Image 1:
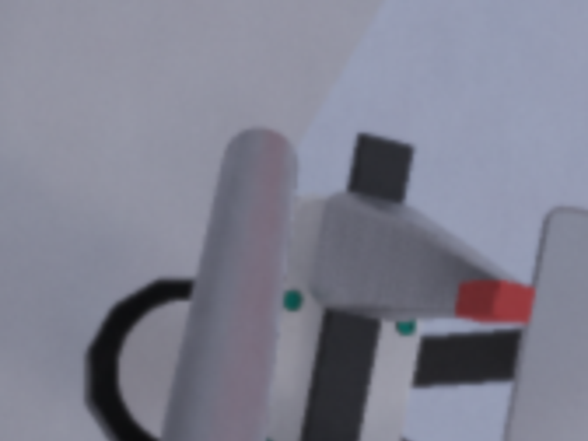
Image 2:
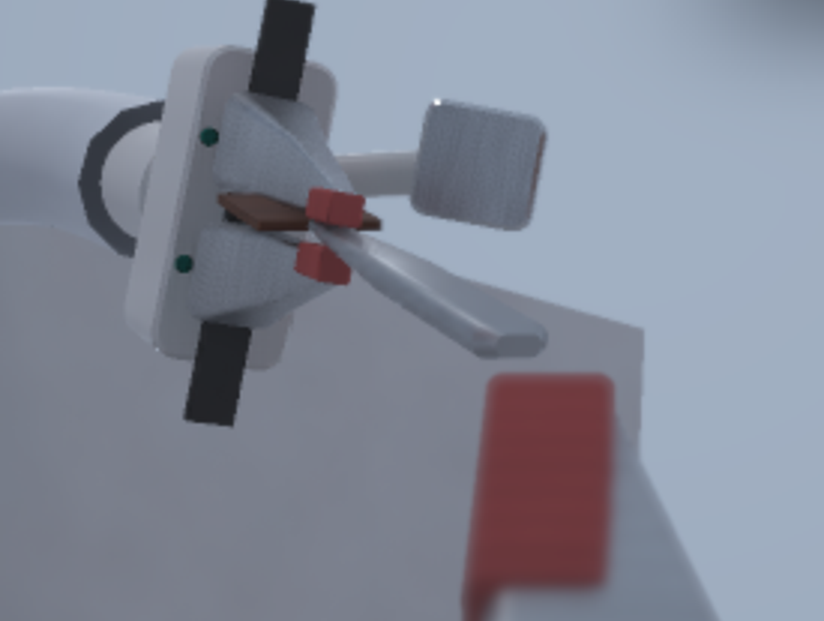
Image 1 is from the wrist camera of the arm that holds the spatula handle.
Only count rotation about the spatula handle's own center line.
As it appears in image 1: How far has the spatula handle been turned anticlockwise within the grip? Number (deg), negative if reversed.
-9.7

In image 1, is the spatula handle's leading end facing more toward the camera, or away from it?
away

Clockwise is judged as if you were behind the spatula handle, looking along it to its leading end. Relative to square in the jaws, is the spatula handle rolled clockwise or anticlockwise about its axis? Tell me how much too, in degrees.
9.7 deg clockwise

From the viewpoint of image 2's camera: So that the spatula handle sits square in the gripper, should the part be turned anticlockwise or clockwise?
clockwise

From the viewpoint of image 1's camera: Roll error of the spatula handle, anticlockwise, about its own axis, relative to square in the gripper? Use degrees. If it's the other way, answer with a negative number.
-9.7
